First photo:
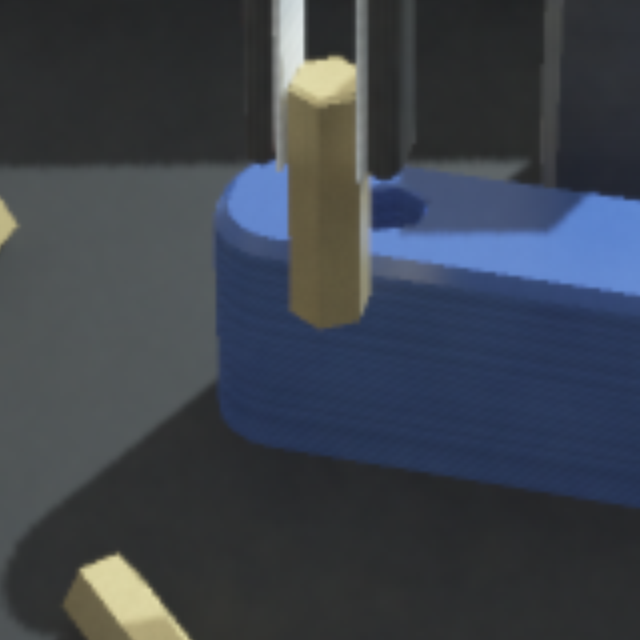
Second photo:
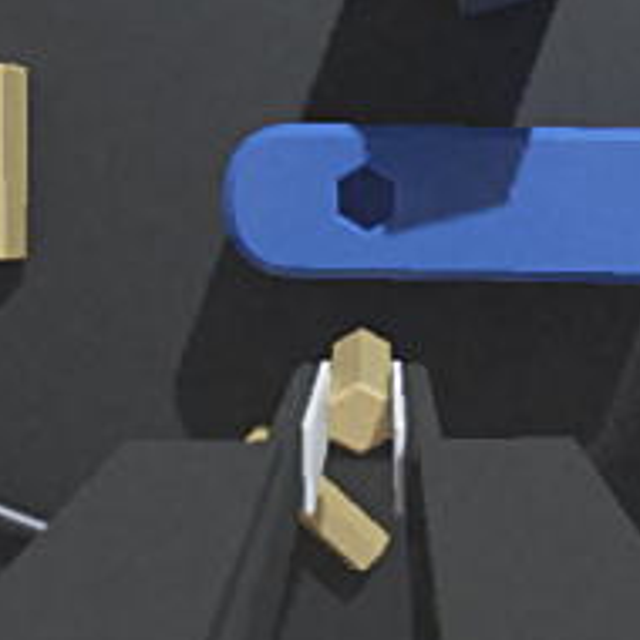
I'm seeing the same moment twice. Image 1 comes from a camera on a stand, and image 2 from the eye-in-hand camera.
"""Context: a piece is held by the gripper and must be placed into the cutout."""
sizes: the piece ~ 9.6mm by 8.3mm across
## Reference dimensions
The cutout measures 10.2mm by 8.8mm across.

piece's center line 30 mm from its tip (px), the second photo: [360, 412]
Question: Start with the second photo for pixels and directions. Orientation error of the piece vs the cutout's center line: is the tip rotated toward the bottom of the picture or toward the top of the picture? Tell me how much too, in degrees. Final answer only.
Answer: up, 3°
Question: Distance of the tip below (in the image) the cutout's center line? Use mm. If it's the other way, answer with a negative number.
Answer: 24
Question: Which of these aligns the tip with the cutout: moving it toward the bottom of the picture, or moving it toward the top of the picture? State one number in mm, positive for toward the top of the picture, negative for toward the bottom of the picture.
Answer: 24
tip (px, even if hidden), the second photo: [361, 358]
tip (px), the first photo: [329, 307]
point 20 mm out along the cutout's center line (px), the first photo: [388, 71]
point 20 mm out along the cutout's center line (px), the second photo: [363, 204]
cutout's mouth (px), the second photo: [366, 199]
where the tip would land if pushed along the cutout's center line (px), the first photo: [330, 318]
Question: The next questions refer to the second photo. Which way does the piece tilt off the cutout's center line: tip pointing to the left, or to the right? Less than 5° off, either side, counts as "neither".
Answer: neither
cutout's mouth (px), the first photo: [387, 205]
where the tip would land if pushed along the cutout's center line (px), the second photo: [362, 356]
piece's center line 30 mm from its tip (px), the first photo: [328, 100]
